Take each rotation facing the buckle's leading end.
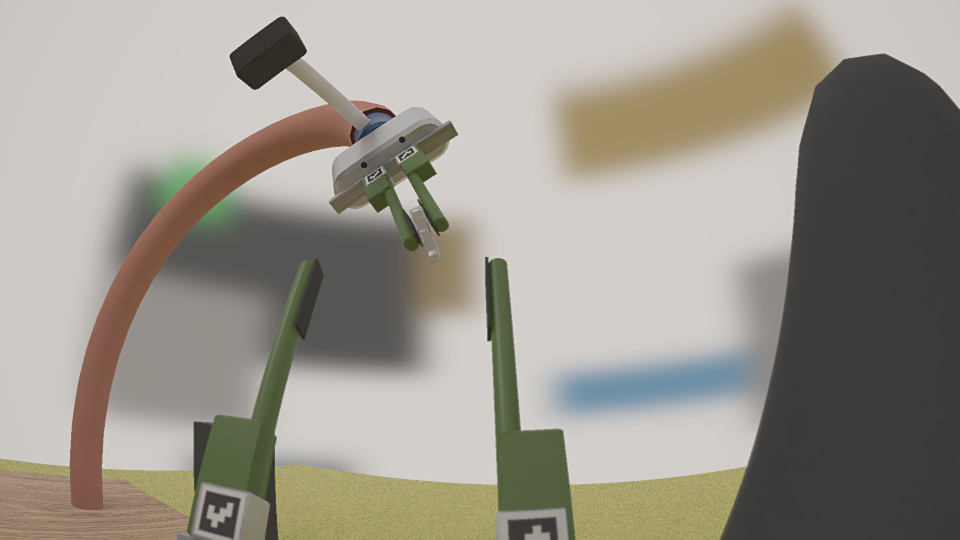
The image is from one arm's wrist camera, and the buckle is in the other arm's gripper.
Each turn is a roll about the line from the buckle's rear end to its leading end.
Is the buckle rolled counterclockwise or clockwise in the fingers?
clockwise
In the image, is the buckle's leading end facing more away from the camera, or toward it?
toward
